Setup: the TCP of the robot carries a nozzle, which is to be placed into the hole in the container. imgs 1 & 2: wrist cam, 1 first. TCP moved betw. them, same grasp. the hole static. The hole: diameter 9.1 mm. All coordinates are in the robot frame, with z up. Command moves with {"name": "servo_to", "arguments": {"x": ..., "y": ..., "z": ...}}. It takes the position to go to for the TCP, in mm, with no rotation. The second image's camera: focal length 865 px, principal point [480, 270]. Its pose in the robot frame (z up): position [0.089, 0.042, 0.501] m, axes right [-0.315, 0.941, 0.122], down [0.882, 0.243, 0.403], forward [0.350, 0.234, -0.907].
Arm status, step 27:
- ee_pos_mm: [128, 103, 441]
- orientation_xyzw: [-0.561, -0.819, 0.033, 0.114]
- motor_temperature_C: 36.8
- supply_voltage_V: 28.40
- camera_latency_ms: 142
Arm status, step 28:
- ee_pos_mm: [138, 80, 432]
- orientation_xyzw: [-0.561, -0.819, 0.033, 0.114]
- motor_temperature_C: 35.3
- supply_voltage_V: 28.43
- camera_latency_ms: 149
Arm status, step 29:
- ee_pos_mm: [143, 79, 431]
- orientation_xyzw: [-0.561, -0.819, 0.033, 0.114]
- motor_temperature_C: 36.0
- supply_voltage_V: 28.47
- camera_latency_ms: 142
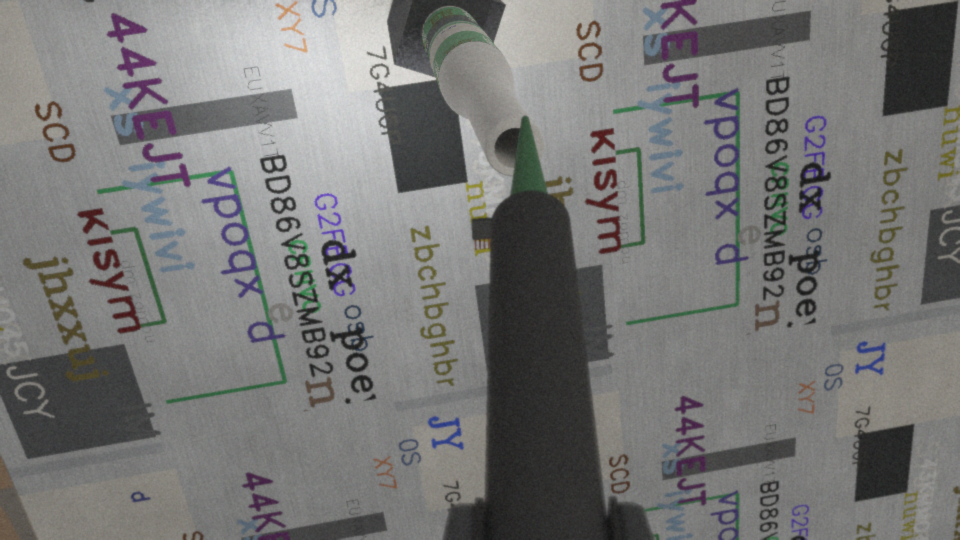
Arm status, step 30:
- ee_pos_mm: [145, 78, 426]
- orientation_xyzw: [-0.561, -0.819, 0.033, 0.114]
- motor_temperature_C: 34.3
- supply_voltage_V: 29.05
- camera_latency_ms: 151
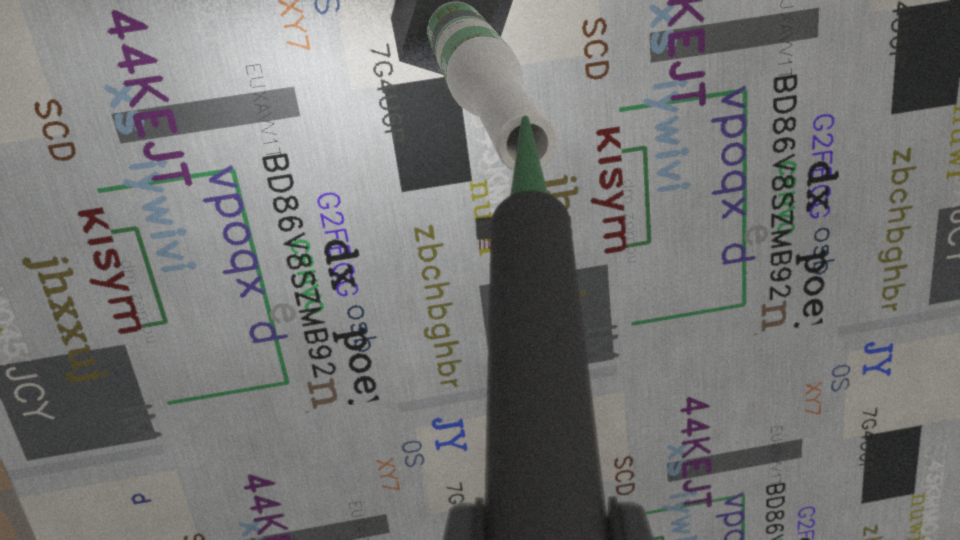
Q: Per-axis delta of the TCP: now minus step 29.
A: [2, -1, -5]
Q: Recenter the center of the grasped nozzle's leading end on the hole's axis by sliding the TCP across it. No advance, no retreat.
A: {"name": "servo_to", "arguments": {"x": 150, "y": 81, "z": 426}}
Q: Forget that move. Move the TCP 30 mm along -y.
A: {"name": "servo_to", "arguments": {"x": 145, "y": 48, "z": 426}}
